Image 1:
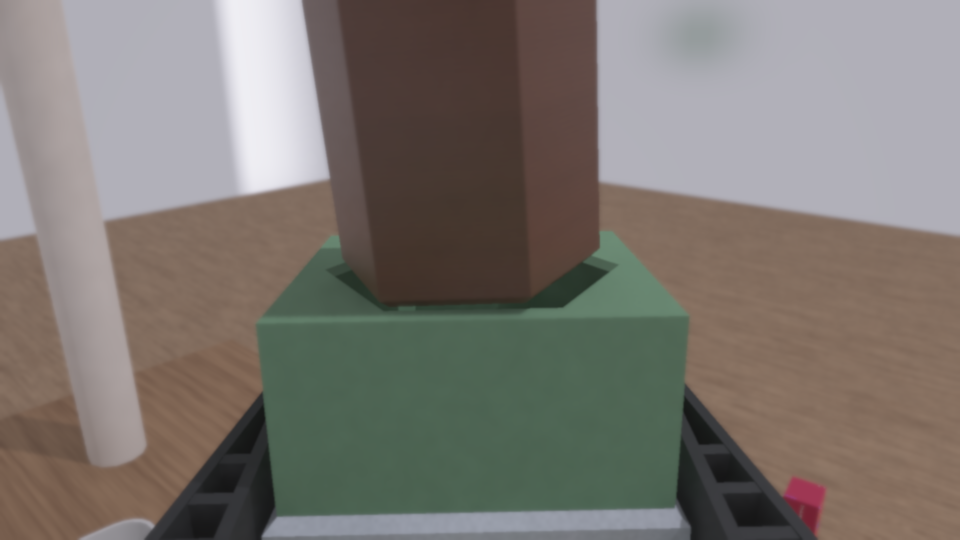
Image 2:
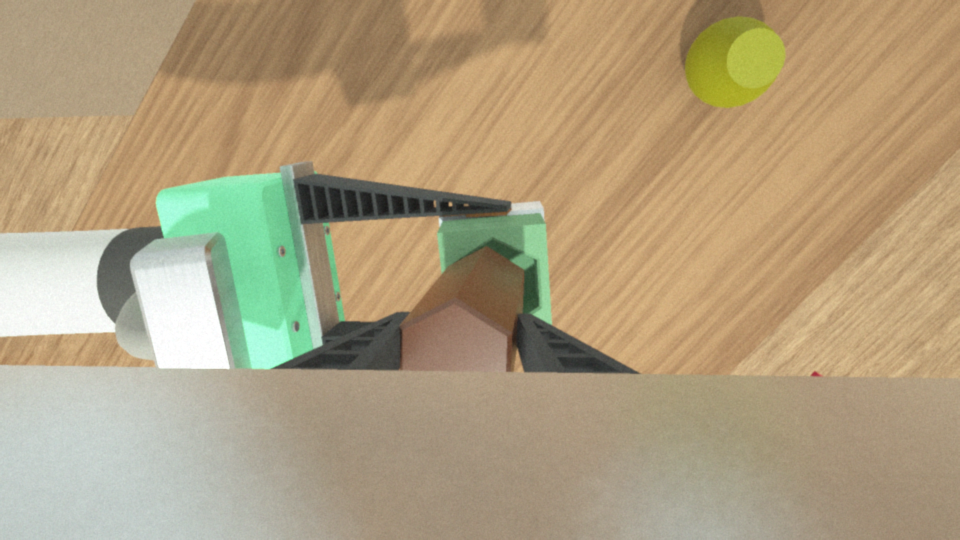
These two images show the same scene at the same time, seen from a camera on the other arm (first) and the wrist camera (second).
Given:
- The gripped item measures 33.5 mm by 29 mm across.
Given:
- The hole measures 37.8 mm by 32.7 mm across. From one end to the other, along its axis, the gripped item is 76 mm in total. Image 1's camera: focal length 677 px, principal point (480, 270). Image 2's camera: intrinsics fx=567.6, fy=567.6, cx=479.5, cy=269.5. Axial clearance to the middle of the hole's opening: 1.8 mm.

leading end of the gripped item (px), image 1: (469, 262)
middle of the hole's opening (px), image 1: (472, 267)
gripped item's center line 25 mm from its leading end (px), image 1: (451, 61)
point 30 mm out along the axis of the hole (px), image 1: (468, 34)
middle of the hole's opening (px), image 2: (496, 287)
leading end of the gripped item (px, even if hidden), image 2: (485, 288)
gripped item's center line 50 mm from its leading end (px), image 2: (468, 329)
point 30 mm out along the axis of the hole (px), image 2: (496, 313)
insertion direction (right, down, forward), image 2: [0.02, -0.27, 0.96]
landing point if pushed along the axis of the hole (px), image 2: (485, 287)
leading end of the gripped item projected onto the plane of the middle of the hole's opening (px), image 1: (469, 275)
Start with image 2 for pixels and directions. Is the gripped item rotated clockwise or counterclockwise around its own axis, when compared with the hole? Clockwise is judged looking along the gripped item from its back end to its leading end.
clockwise
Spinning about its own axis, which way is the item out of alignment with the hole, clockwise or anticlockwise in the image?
It's out clockwise.
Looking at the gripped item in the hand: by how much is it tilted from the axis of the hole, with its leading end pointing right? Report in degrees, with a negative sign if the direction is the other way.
5
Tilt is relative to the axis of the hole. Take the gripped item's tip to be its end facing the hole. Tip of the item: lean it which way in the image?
Left
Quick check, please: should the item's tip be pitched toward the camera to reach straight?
Yes
